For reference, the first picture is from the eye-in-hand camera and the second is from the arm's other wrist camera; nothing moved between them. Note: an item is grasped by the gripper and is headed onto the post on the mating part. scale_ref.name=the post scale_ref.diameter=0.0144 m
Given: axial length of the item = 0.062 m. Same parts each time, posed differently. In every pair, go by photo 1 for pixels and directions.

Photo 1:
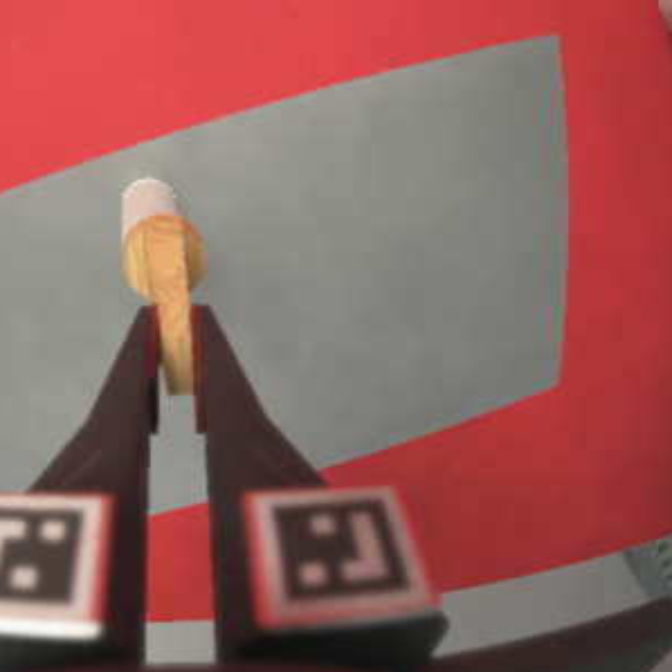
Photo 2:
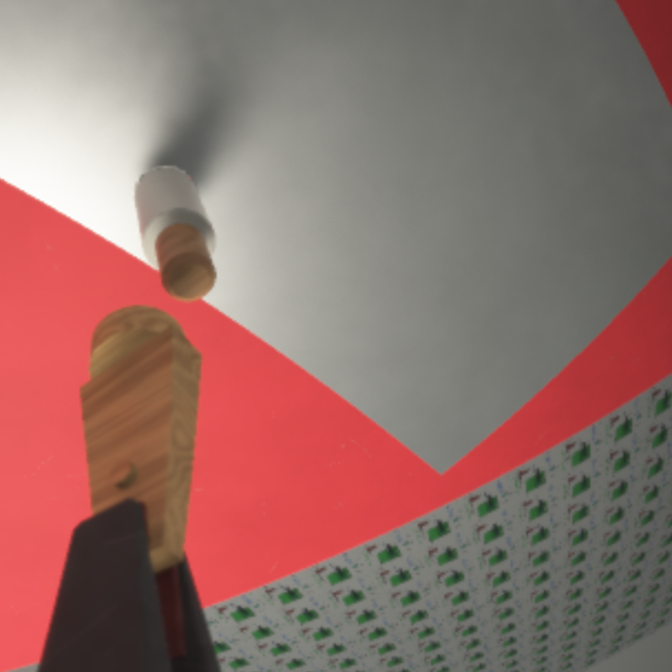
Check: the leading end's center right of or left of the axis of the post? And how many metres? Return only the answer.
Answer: right, 0.003 m
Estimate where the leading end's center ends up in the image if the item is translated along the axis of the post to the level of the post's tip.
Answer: x=160, y=227

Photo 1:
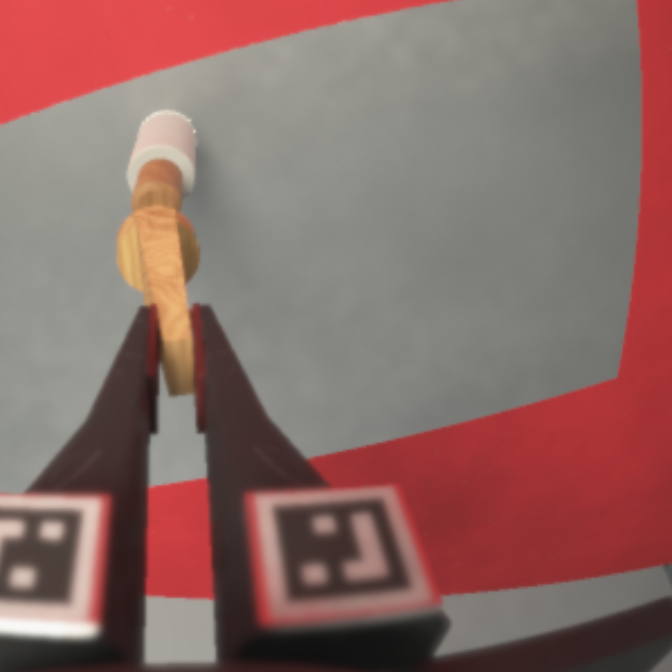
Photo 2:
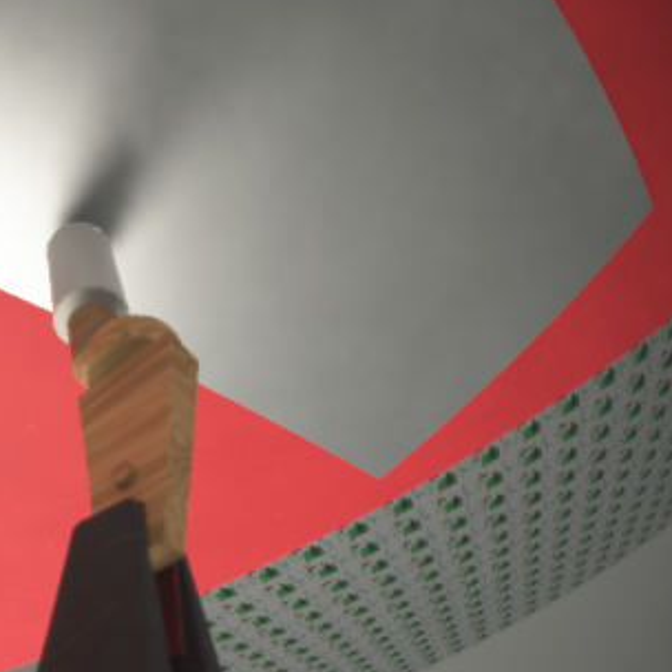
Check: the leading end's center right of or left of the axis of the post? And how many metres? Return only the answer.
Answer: right, 0.002 m
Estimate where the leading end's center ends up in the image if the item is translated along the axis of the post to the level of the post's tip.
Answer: x=156, y=239

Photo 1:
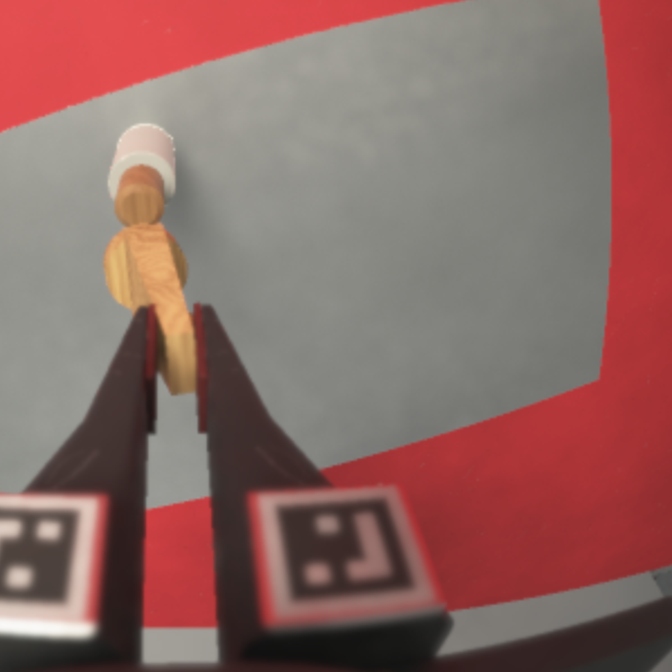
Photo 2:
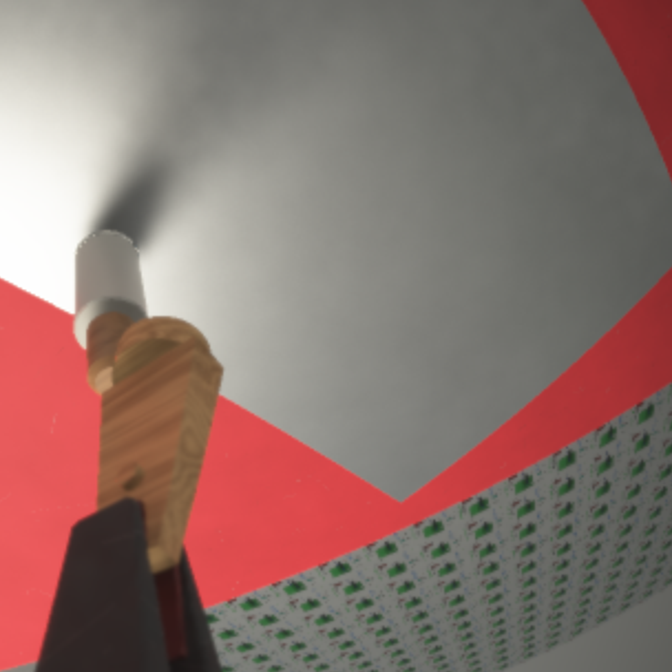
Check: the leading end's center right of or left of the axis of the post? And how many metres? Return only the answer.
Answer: right, 0.003 m
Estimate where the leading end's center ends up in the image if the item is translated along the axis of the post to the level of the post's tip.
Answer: x=142, y=258

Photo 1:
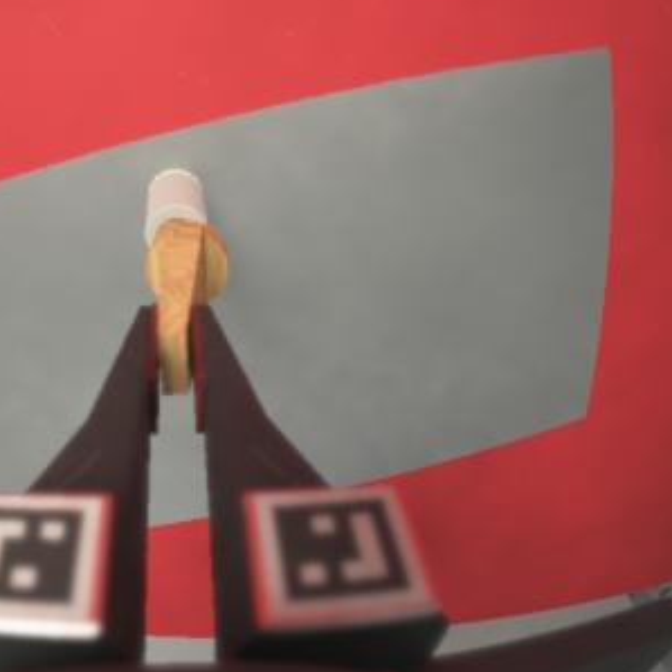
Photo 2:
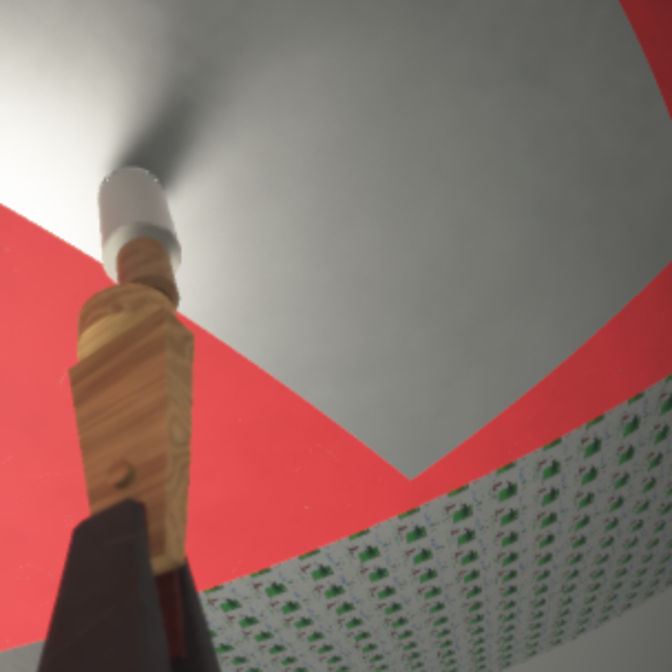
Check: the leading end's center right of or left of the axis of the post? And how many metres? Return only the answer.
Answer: right, 0.003 m
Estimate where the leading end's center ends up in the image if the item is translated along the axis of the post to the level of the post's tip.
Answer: x=187, y=249

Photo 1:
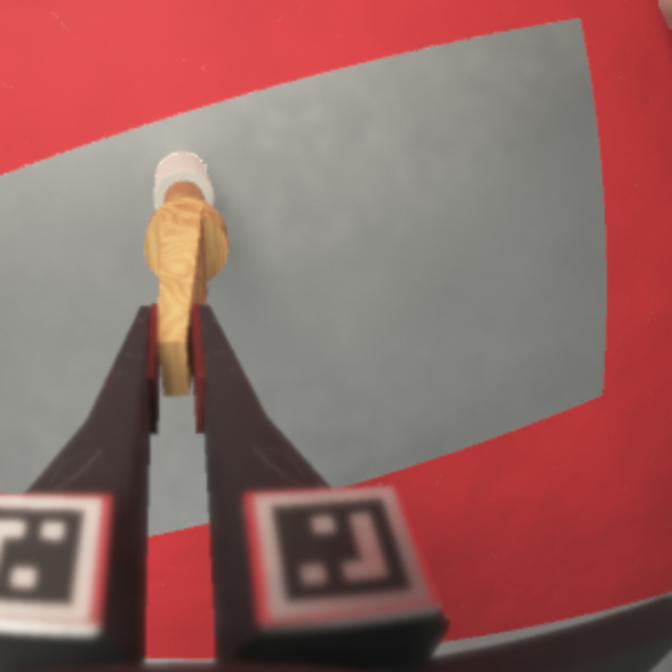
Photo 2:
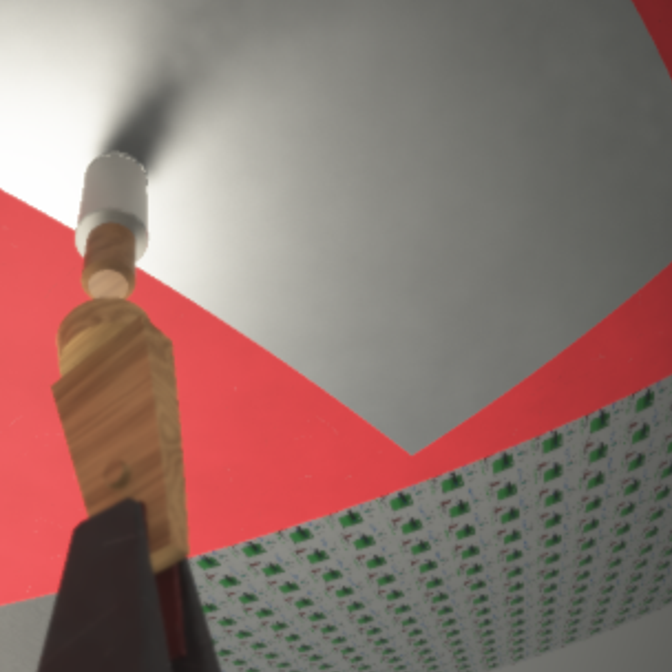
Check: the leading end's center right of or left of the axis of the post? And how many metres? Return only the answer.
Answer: 0.000 m
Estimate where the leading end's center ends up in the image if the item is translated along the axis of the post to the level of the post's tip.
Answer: x=185, y=216

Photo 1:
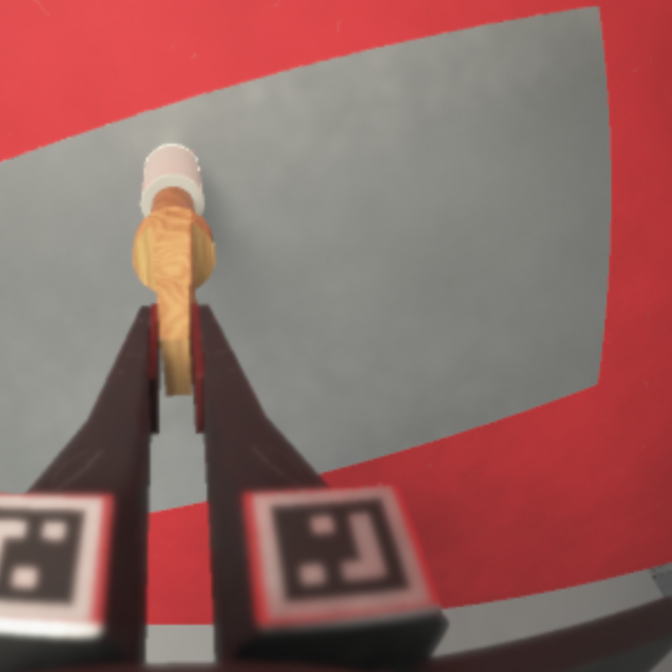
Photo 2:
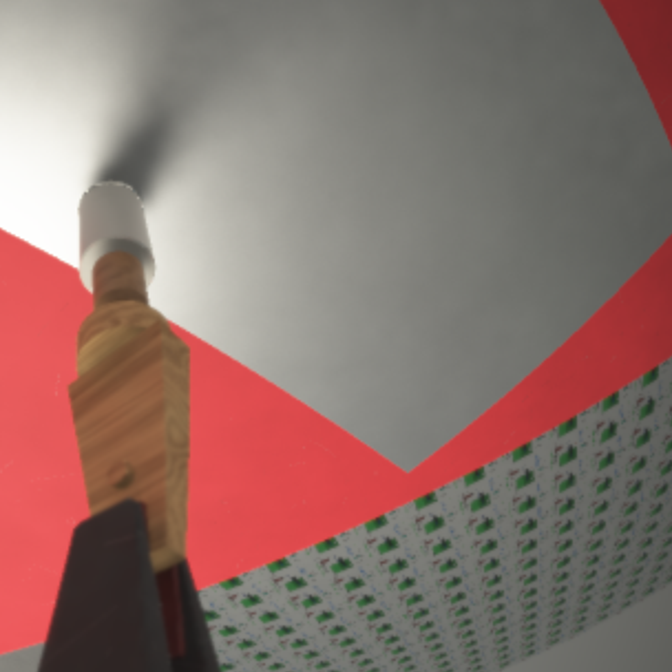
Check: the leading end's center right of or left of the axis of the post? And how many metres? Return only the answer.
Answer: 0.000 m
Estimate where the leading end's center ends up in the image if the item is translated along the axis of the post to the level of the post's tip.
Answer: x=173, y=230
